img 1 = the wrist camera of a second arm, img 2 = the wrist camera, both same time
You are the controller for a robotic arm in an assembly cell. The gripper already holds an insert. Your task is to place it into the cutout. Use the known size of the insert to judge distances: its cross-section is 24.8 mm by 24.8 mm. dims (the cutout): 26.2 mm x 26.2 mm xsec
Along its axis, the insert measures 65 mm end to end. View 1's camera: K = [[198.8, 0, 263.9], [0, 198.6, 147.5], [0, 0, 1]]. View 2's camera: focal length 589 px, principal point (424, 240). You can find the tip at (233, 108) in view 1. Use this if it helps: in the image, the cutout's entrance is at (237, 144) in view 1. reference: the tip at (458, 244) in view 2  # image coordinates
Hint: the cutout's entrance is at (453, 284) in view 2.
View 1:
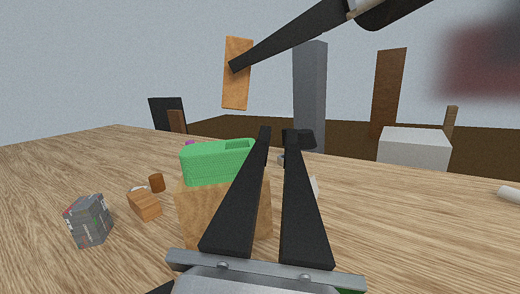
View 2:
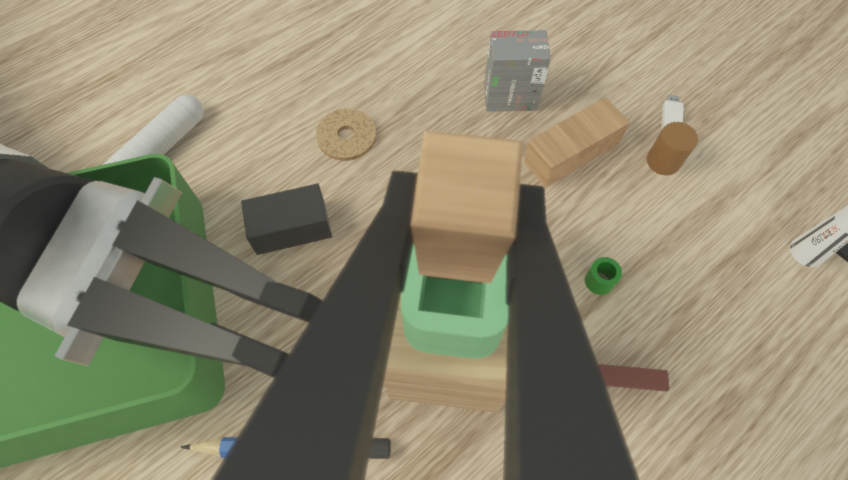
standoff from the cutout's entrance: 40 mm
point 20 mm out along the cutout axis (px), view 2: (456, 264)
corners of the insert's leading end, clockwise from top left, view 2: (430, 210), (493, 217), (487, 280), (422, 272)
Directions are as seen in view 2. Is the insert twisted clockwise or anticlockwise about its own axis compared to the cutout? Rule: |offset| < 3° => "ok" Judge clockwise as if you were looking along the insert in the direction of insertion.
ok
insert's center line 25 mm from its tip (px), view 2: (461, 225)
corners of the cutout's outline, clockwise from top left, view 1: (225, 142), (248, 139), (250, 146), (225, 149)
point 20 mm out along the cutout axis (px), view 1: (235, 126)
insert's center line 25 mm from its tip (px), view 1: (235, 83)
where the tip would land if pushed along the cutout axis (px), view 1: (238, 144)
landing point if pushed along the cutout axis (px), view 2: (453, 286)
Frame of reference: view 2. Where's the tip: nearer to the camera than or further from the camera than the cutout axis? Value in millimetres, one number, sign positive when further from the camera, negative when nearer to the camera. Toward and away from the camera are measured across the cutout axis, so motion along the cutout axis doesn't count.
-1
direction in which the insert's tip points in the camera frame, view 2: [0.02, 0.24, 0.97]
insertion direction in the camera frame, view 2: [0.00, 0.43, 0.90]
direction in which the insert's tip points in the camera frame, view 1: [-0.13, 0.95, 0.29]
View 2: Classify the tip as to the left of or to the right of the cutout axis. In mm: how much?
0 mm
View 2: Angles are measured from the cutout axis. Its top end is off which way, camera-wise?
Toward the camera.
